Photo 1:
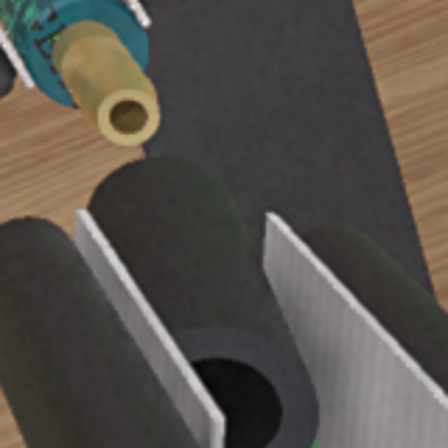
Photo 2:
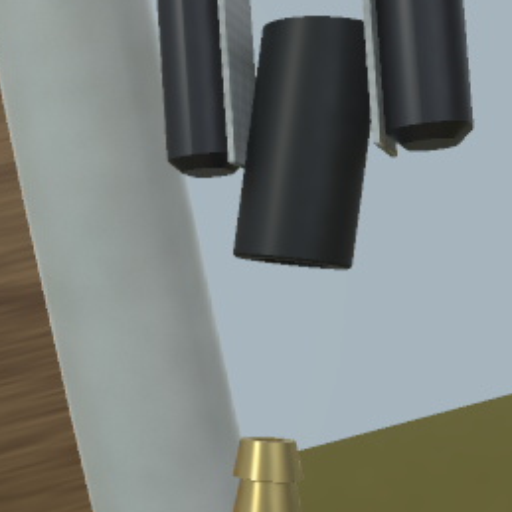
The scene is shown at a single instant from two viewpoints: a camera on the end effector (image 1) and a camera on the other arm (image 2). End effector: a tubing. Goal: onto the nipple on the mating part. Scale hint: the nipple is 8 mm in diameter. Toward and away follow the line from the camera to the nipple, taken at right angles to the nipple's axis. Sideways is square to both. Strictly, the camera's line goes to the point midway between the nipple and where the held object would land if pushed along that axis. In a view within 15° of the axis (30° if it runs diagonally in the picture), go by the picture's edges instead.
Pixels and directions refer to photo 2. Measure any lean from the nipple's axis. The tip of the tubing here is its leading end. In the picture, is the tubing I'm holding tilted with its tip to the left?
Yes

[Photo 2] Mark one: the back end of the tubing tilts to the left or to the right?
right

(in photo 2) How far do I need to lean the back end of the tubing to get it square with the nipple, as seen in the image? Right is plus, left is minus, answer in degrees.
-7°

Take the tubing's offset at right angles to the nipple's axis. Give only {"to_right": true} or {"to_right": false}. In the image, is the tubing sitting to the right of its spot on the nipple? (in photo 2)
{"to_right": true}

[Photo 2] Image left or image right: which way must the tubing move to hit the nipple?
Image left

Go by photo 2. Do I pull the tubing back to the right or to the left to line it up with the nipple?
left
